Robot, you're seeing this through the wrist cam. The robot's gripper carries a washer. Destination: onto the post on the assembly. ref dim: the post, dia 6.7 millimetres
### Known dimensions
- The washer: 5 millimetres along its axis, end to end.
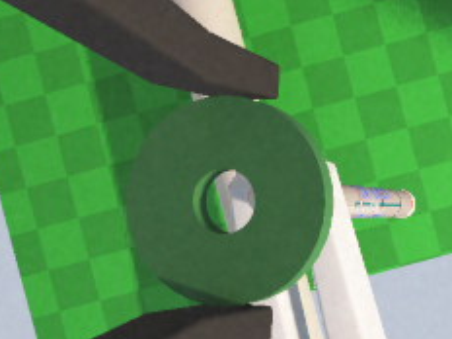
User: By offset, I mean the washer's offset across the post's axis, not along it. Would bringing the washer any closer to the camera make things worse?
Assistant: Yes
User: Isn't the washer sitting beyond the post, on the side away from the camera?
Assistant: No
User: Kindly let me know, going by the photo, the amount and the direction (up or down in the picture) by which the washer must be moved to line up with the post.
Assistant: Up, 1.1 mm
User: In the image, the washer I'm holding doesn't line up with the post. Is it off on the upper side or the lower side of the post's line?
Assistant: lower
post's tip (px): [259, 197]
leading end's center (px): [235, 201]
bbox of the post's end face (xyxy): [249, 187, 268, 207]
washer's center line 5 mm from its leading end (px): [224, 201]
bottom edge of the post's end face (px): [258, 207]
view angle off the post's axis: 22.6°
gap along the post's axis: 26.1 mm
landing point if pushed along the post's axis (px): [285, 203]
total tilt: 0.2°
